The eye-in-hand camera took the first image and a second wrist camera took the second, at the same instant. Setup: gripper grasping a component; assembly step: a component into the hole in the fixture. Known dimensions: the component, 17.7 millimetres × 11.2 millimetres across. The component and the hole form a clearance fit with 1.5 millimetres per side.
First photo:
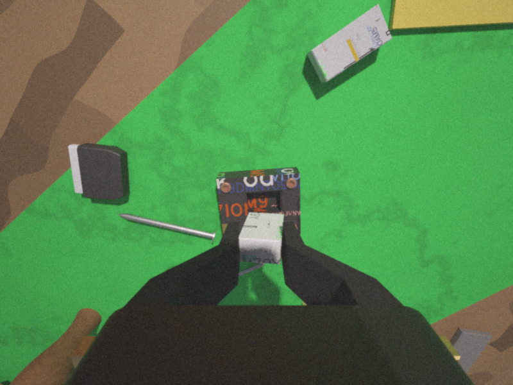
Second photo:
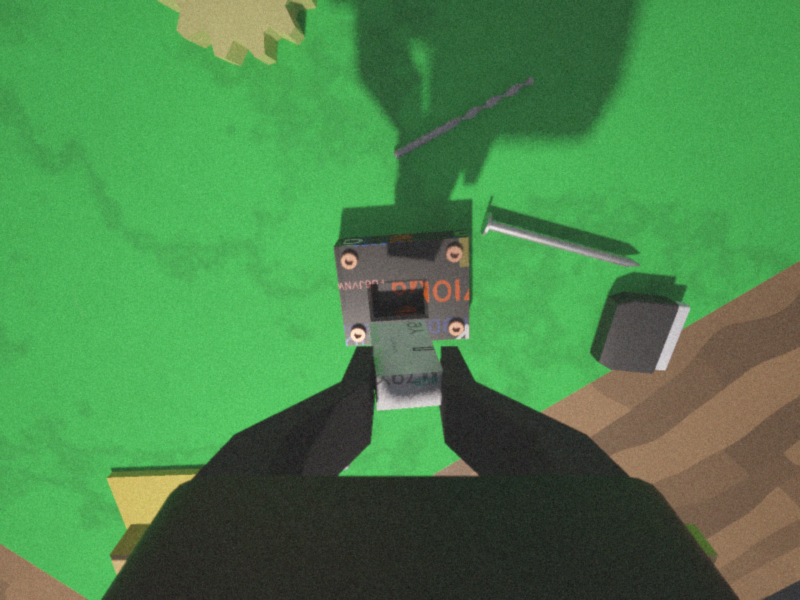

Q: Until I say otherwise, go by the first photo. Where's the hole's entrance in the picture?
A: [263, 204]

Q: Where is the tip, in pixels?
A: [266, 222]

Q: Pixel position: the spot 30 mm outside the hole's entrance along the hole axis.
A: [265, 227]

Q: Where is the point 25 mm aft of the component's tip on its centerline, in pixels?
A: [260, 246]

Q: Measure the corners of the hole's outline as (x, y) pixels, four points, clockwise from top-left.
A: [246, 194], [280, 192], [281, 213], [248, 215]

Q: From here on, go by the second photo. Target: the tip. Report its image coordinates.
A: [396, 335]

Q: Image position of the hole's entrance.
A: [398, 300]

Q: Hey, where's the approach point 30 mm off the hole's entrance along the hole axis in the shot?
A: [397, 334]

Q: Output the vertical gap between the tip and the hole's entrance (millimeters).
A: 27.7 mm

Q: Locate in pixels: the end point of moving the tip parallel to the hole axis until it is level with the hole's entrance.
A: [397, 304]

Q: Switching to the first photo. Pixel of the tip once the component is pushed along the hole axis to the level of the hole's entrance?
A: [264, 201]

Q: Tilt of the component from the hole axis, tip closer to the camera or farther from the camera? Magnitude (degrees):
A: farther, 5°

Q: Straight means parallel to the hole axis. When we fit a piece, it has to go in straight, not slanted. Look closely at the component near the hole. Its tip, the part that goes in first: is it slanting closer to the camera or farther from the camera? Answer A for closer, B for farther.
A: B

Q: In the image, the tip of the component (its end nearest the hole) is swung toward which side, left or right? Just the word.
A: right

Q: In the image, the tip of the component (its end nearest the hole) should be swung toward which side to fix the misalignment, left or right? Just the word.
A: left

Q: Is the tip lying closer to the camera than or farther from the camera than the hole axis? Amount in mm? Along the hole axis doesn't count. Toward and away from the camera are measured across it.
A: closer, 1.6 mm

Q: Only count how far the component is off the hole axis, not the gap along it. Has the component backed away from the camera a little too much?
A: No

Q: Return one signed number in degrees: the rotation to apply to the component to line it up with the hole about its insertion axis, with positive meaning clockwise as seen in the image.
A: -4

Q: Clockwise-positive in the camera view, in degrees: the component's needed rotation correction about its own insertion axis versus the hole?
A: -4°

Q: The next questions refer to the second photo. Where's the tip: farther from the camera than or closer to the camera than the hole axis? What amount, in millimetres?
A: farther, 1.6 mm

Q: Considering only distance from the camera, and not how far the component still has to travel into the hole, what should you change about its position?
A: Move it closer to the camera
